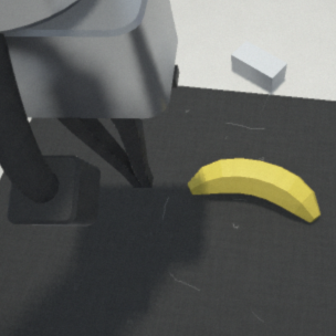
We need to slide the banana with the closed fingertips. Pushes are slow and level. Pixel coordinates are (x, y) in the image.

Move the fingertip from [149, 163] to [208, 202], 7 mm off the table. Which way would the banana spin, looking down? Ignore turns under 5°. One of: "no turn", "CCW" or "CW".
CCW

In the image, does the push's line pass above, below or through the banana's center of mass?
Below it

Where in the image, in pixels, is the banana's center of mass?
[255, 182]

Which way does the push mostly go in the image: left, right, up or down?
right
